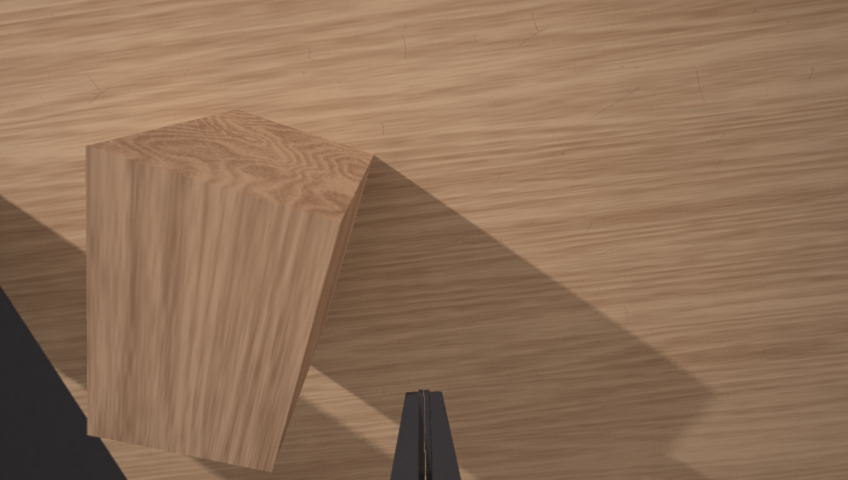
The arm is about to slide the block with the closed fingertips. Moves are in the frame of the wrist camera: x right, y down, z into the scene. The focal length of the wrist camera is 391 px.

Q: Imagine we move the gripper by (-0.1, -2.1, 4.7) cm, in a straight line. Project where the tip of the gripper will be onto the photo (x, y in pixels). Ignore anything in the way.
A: (422, 322)

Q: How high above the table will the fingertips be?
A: 1.8 cm

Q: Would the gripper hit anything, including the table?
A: No.

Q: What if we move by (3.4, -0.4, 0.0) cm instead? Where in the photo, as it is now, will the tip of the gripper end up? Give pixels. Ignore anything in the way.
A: (512, 391)

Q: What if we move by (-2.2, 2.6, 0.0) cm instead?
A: (366, 470)

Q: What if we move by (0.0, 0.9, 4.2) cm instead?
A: (424, 386)
